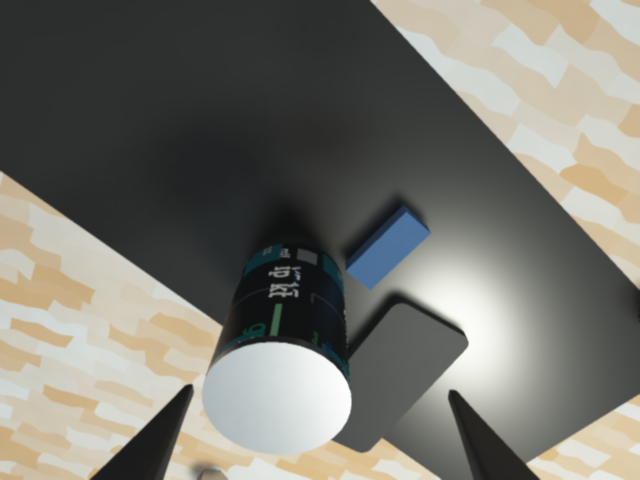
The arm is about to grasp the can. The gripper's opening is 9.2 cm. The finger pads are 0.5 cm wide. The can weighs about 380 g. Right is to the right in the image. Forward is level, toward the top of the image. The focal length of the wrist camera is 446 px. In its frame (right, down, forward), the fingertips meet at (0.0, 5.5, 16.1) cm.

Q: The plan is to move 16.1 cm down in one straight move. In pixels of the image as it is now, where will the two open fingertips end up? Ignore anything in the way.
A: (256, 218) and (390, 221)

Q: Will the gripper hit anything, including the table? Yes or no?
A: Yes

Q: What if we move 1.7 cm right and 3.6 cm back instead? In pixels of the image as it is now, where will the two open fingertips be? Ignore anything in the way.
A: (247, 457) and (480, 462)

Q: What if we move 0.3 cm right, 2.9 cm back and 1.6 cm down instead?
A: (217, 413) and (436, 417)
